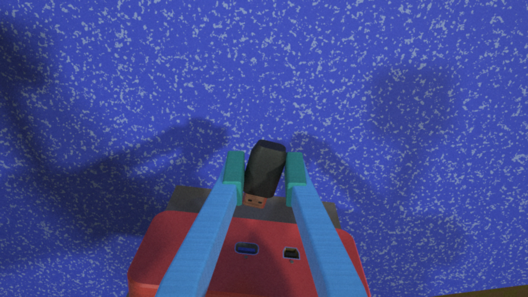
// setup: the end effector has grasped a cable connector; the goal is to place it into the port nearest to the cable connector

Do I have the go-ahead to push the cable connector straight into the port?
Not yet. Tilt the cable connector's rear end 8.8 degrees left, pivoting on its tip. Move the cable connector 1 mm towards the camera. Then guide it straight in.
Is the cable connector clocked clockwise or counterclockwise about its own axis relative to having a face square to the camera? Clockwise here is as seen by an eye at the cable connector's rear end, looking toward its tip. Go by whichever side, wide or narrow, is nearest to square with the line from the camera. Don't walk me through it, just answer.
counterclockwise
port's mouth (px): (246, 248)
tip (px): (253, 202)
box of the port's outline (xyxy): [235, 242, 257, 254]
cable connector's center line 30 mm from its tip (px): (268, 155)
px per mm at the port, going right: 1.7
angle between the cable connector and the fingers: 96.8 degrees
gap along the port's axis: 32 mm
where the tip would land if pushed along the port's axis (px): (247, 246)
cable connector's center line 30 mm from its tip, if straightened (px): (259, 153)
